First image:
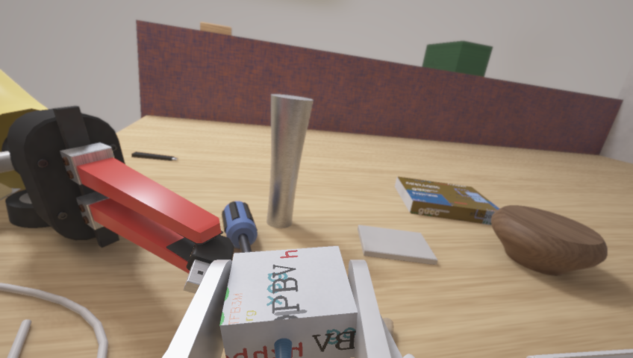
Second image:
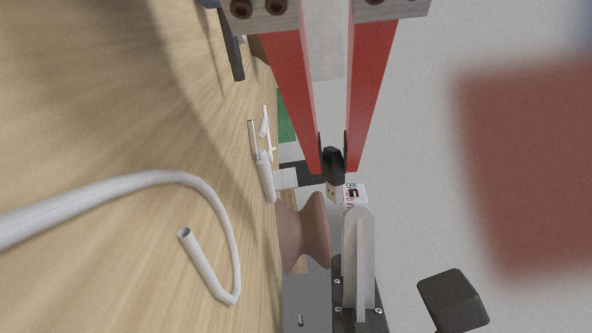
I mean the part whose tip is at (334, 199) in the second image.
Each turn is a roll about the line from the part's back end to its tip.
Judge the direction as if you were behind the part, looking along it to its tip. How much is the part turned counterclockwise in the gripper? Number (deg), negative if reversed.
28
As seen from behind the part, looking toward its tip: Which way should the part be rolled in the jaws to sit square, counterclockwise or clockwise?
Clockwise
